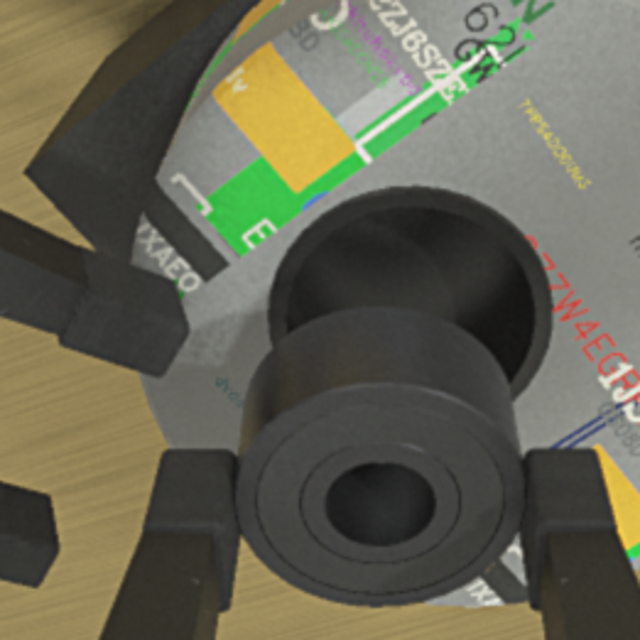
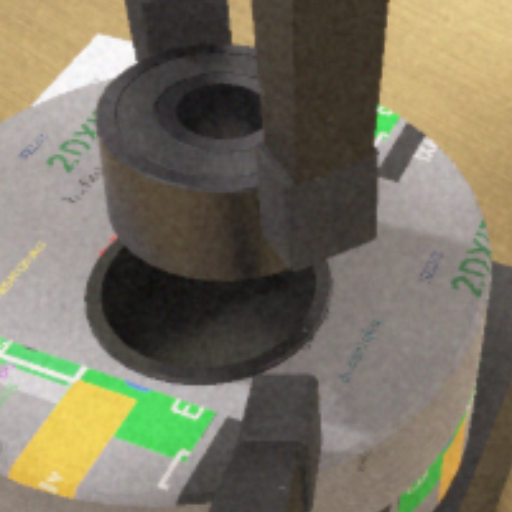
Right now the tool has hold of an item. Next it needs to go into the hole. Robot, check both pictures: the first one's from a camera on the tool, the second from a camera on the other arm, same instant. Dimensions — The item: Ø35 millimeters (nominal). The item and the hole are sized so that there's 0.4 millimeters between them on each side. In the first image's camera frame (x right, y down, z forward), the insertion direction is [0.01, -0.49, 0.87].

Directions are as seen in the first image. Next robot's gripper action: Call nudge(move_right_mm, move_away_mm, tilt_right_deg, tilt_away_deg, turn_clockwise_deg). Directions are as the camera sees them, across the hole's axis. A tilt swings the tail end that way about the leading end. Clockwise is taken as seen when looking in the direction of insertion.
nudge(4.8, -2.8, -1, -5, 0)

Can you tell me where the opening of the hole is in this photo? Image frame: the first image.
(411, 322)

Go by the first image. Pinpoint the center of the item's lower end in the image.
(378, 422)

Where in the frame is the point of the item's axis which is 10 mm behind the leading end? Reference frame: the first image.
(379, 470)

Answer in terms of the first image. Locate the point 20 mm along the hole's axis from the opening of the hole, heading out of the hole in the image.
(414, 394)

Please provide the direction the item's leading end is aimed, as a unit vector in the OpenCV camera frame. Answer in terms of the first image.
[-0.01, -0.56, 0.83]

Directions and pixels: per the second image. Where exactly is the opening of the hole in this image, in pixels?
(209, 284)

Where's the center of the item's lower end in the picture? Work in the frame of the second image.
(226, 200)

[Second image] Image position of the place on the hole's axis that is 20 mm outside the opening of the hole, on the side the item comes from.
(196, 197)

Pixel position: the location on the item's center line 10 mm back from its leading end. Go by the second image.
(224, 147)

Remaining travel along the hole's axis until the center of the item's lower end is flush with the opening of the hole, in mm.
22.0 mm

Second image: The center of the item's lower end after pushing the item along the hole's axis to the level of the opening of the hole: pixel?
(237, 295)

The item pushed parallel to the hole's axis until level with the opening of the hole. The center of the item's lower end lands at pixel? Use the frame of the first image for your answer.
(378, 341)
